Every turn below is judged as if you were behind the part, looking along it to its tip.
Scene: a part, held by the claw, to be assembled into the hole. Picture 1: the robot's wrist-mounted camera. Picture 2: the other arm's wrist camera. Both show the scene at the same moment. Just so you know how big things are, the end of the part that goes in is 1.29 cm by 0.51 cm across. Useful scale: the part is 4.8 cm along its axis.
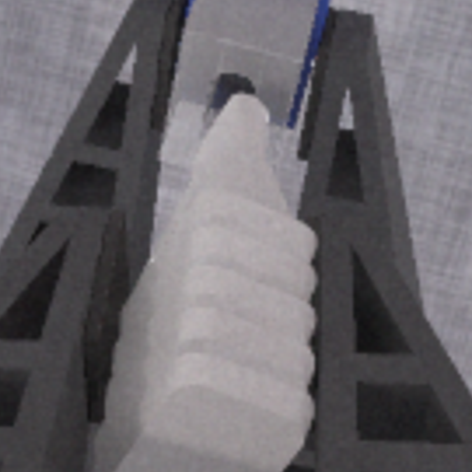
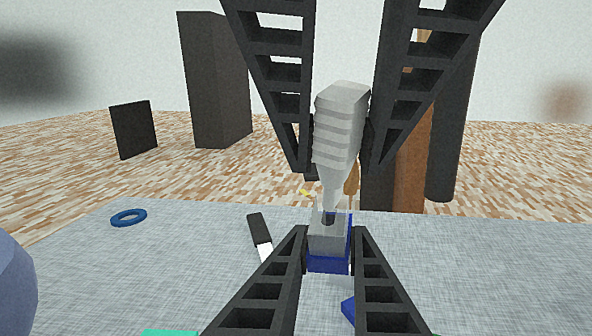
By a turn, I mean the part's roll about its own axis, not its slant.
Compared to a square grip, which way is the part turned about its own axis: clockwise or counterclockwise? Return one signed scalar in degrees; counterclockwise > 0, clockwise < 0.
-27
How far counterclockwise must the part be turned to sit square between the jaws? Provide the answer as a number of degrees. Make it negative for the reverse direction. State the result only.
27
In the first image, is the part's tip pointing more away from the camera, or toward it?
away
